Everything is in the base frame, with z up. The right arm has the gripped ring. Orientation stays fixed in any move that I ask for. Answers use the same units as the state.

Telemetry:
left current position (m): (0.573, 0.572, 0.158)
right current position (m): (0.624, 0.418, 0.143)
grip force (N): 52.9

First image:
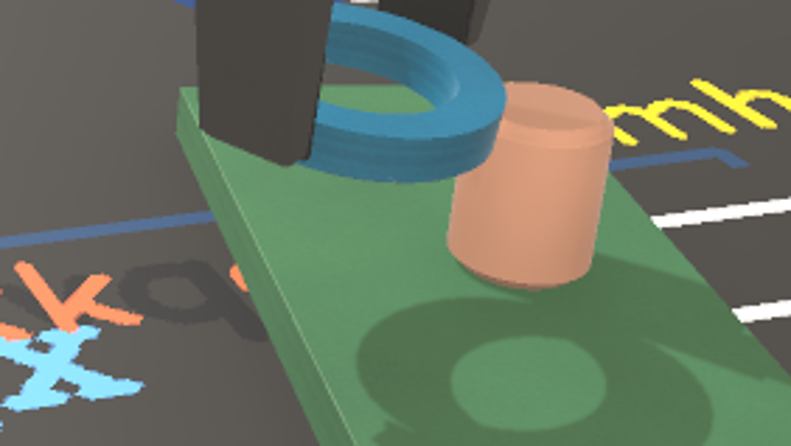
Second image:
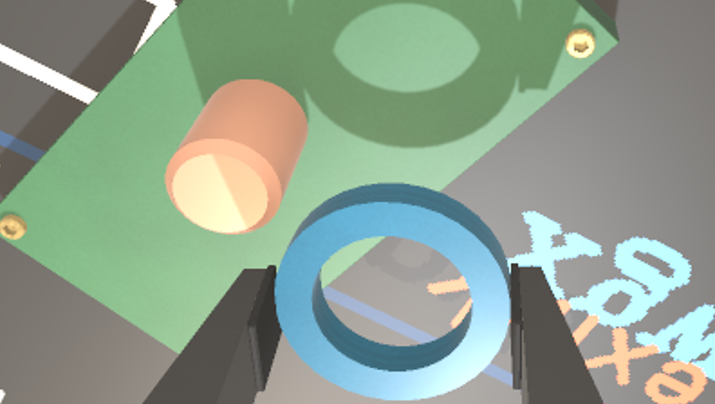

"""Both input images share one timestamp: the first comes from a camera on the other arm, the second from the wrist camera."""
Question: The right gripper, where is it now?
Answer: (0.624, 0.418, 0.143)
